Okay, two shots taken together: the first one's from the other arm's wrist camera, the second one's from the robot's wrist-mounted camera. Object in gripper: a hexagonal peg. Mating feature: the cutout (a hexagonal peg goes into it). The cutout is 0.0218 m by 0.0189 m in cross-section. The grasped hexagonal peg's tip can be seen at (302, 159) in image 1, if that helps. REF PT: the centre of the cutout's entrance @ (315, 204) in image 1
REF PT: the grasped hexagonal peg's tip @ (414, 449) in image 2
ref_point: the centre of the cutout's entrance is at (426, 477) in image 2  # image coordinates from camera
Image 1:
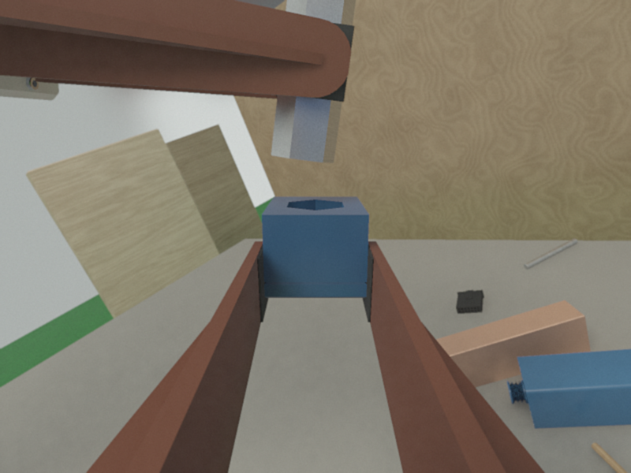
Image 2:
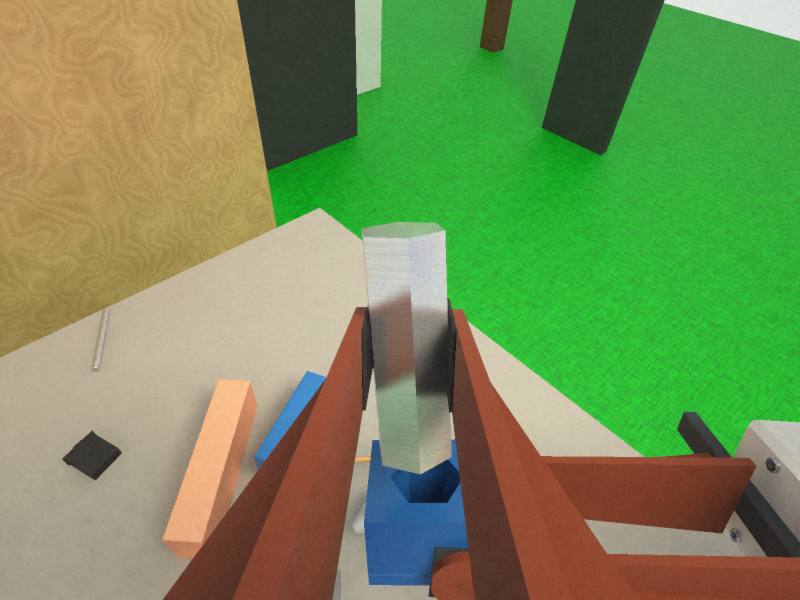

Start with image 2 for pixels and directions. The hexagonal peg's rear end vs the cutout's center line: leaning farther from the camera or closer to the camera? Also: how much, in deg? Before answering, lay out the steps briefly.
If it were straight, the hexagonal peg would be seen about 47° from end-on
It's seen about 54° from end-on
Its rear end leans 54 - 47 = 7° farther from the camera, so its leading end points closer to the camera
Final answer: 7° farther
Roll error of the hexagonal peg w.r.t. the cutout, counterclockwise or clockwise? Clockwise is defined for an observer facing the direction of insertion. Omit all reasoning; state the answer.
clockwise
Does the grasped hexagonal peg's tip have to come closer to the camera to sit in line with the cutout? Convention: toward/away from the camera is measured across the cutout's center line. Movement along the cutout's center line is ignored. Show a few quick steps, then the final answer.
Image 2: leading end at (414, 449), cutout at (426, 477)
Image 1: leading end at (302, 159), cutout at (315, 204)
Let g be the gap along the axis, d the offset away from image 2's camera, and s the offset to the right in image 2
s ≈ -3.5 mm
In image 2 it looks 7.2 mm out along the axis: 0.69 g + 0.72 d + 0.01 s = 7.2
In image 1 it looks 15.4 mm out along the axis: 0.99 g - 0.17 s = 15.4
Solving: g = 15.0 mm, d = -4.3 mm
Final answer: no
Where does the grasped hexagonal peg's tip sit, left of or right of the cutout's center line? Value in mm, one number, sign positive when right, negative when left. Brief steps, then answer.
Leading end at (414, 449), cutout at (426, 477)
Gap along the axis ≈ 15.0 mm
Pushed straight in, it lands at (414, 488)
Its miss has a component of 12.1 px left
Scale that way ≈ 3.4 px/mm
Offset = 12.1 / 3.4 = 3.6 mm
Final answer: -3.6
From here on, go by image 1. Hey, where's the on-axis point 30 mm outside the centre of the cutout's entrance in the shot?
(315, 112)
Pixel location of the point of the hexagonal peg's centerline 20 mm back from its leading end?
(310, 97)
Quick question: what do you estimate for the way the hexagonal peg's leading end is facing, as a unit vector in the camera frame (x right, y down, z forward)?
[-0.13, 0.97, 0.21]
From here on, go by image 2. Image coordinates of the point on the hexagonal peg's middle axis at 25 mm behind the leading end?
(409, 367)
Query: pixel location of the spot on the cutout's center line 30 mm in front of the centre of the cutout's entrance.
(426, 395)
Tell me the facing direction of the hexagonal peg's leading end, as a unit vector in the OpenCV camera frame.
[0.06, 0.94, 0.32]
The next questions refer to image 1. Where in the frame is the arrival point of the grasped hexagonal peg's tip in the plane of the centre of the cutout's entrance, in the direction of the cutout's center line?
(303, 202)
